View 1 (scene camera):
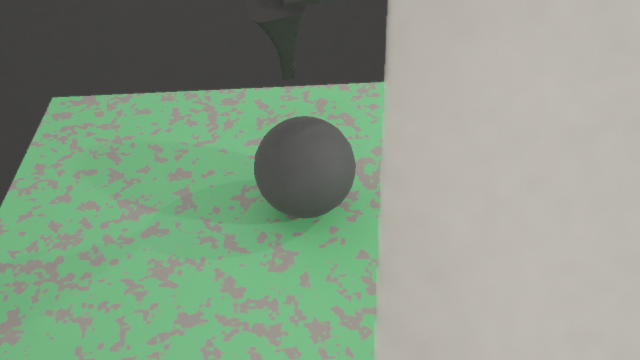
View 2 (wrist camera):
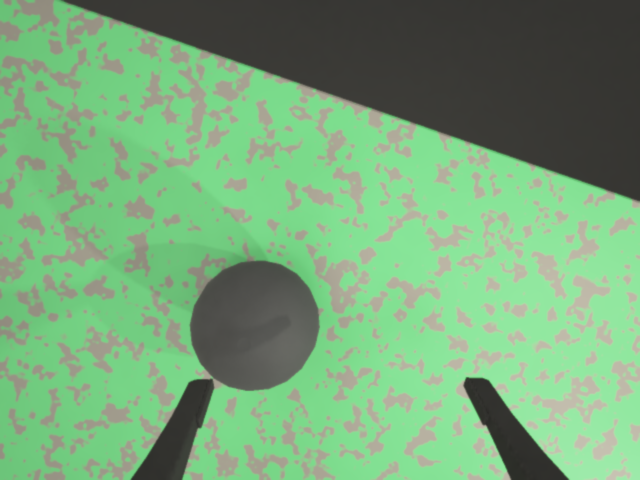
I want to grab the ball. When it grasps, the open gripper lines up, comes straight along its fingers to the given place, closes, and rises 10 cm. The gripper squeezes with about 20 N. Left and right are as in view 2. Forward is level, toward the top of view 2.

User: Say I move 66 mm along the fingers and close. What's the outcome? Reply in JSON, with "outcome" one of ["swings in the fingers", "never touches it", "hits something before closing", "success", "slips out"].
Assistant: {"outcome": "hits something before closing"}
